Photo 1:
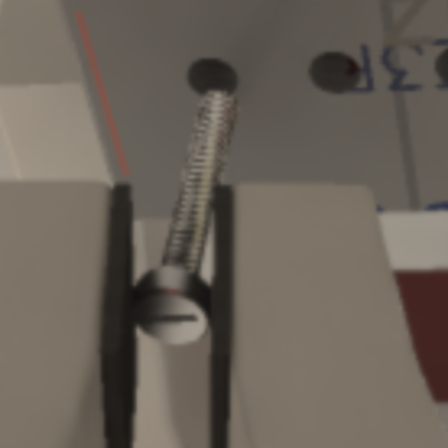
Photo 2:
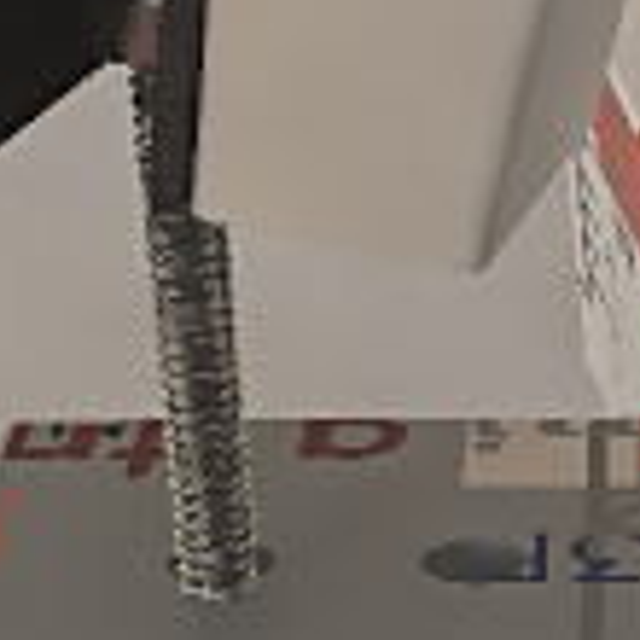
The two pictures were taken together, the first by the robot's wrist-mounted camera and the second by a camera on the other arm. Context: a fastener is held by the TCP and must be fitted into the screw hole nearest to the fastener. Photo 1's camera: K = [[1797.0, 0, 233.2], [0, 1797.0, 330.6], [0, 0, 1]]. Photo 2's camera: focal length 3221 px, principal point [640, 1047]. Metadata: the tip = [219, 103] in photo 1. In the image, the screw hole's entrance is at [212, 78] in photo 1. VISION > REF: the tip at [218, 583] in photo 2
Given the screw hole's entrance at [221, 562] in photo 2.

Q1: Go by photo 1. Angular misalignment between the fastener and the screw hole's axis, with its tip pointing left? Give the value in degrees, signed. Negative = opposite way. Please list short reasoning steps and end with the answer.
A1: Tip at [219, 103]
20 mm back along its center line: [175, 292]
If it were straight, that would be at [173, 286]
The difference has a component of 3.5 px right
At about 14.35 px/mm, that's 3.5 / 14.35 = 0.2 mm
Its back end leans asin(0.2 / 20) = 1° that way, so its tip points left
=> 1
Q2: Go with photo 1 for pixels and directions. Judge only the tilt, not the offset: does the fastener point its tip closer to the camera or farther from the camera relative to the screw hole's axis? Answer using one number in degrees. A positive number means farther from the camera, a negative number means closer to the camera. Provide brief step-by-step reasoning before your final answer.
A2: Tip at [219, 103]
20 mm back along its center line: [175, 292]
If it were straight, that would be at [173, 286]
The difference has a component of 5.4 px farther from the camera
At about 9.83 px/mm, that's 5.4 / 9.83 = 0.5 mm
Its back end leans asin(0.5 / 20) = 1° that way, so its tip points closer to the camera
=> -1
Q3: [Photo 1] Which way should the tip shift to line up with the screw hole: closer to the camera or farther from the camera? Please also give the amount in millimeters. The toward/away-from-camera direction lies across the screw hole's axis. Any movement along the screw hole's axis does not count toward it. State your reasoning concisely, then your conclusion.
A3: Photo 1: tip at [219, 103], screw hole at [212, 78]
Photo 2: tip at [218, 583], screw hole at [221, 562]
Let g be the gap along the axis, d the offset away from photo 1's camera, and s the offset to the right in photo 1
s ≈ 1.0 mm
In photo 1 it looks 1.7 mm out along the axis: 0.64 g + 0.77 d = 1.7
In photo 2 it looks -0.8 mm out along the axis: 0.91 g - 0.36 d - 0.21 s = -0.8
Solving: g = 0.2 mm, d = 2.1 mm
=> closer, 2.1 mm
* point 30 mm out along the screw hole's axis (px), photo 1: [137, 368]
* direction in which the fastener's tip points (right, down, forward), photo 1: [0.15, -0.74, 0.65]
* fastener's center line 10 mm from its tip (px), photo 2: [195, 328]
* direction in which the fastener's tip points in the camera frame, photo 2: [0.01, 0.82, 0.58]
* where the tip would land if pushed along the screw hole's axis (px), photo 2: [219, 588]
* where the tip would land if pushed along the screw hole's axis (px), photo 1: [220, 102]
